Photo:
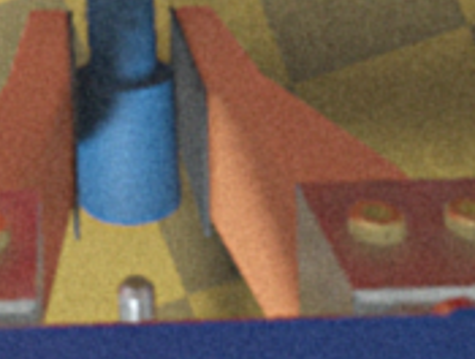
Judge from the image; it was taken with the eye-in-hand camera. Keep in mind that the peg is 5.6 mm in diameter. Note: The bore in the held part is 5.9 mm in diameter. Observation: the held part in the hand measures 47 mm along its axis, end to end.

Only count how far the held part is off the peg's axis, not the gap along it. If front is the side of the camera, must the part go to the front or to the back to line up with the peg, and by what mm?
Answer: To the front, 3.3 mm.

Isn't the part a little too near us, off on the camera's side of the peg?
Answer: No
